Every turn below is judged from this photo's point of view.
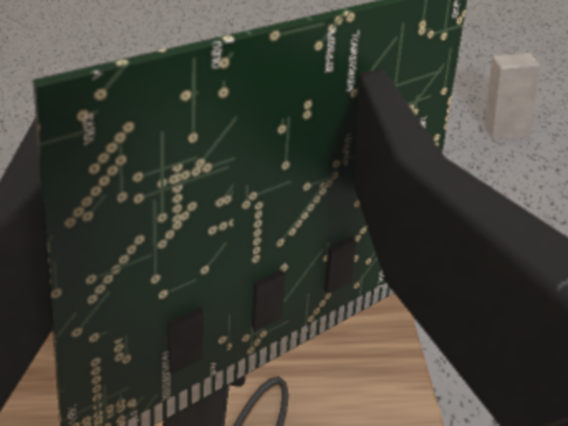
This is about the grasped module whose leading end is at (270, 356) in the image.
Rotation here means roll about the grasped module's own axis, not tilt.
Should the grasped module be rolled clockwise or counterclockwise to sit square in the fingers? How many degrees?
clockwise, 27°
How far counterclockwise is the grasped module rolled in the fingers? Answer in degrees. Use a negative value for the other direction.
+27
